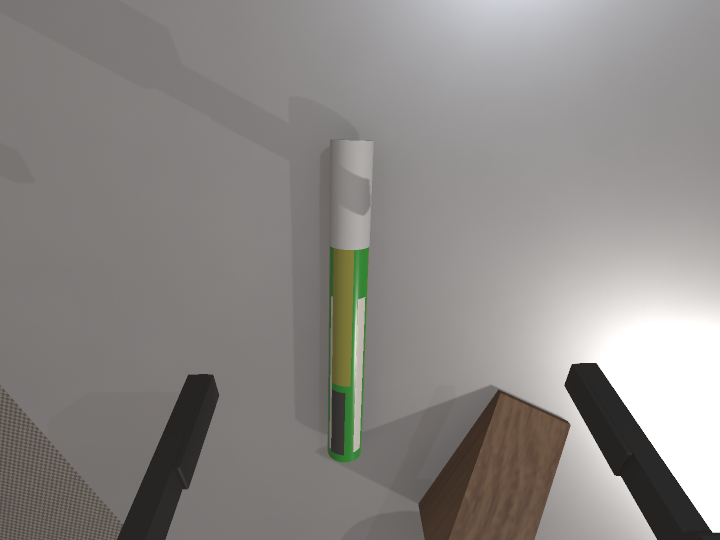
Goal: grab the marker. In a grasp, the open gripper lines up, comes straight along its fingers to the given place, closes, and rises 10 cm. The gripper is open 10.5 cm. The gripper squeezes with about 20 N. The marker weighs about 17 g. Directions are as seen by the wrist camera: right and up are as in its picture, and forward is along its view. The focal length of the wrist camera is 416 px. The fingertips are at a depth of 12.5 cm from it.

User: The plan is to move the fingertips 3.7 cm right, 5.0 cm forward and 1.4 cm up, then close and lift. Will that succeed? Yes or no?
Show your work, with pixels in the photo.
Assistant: Open fingertips: [345, 318] and [595, 311]
Their height above the table: 1.0 cm
Way in: a finger hits the marker at [344, 336].
Answer: No

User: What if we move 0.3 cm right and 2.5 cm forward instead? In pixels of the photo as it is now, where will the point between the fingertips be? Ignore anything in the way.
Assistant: [396, 360]

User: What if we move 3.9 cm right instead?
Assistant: [522, 379]

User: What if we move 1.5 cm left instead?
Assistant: [343, 379]
